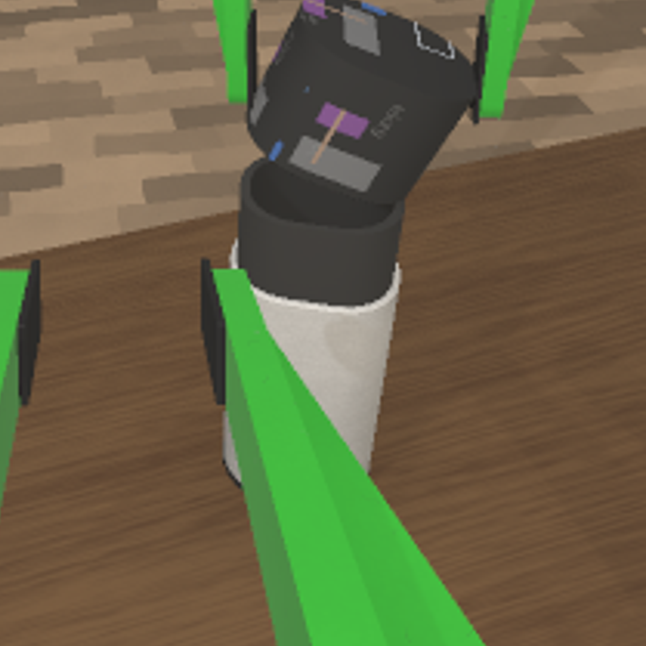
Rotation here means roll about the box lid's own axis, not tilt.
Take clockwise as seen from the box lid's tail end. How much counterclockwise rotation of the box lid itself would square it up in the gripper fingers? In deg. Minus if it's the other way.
-4.9
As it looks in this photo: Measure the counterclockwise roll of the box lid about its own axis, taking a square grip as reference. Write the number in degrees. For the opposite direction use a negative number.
4.9
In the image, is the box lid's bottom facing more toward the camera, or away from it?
Away
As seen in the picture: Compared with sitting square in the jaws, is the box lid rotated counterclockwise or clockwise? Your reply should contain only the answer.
Counterclockwise
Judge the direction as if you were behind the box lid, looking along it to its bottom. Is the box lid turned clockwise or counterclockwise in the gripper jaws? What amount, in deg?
Counterclockwise, 4.9 deg
